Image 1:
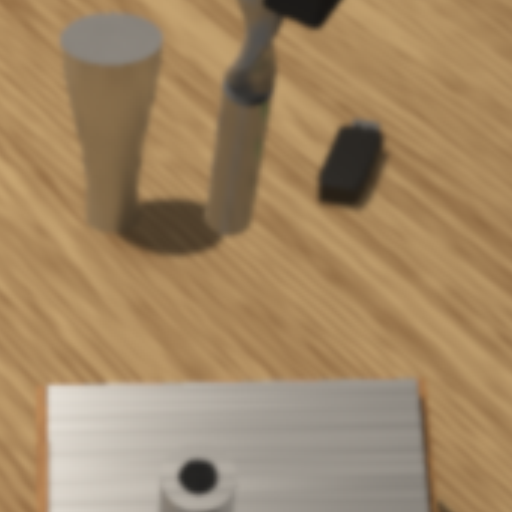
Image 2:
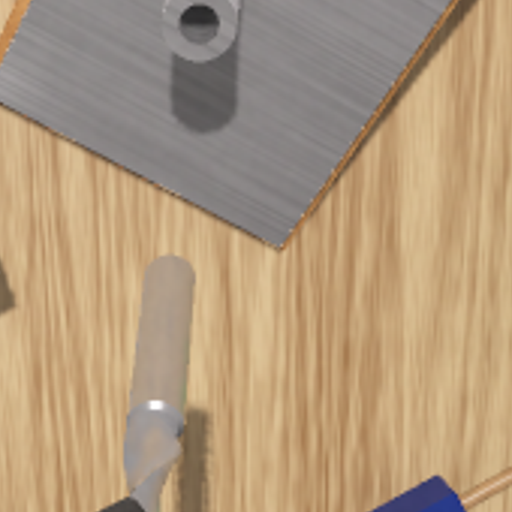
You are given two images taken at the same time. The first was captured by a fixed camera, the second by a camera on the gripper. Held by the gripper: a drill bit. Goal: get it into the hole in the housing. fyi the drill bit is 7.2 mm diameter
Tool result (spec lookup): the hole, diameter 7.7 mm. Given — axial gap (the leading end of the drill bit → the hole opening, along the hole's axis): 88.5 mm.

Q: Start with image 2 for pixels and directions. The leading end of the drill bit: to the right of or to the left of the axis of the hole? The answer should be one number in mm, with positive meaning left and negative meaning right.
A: -0.7

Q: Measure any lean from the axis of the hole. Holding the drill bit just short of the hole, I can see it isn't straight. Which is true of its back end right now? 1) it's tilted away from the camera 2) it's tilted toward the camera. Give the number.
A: 1
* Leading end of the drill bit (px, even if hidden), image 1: [228, 217]
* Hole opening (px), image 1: [198, 476]
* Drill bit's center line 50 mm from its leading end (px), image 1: [259, 12]
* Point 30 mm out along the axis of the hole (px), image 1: [205, 399]
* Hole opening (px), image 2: [199, 24]
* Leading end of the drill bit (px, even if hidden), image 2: [170, 274]
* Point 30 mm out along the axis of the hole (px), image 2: [189, 91]
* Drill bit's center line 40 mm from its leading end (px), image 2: [152, 454]
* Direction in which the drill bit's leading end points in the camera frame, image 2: [0.10, -0.68, 0.72]
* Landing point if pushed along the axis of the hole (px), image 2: [202, 31]
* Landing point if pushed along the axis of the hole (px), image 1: [204, 480]

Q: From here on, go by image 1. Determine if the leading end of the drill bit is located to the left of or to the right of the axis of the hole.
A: Right

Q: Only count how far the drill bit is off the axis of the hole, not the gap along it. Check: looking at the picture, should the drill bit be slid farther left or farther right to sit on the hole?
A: Farther left
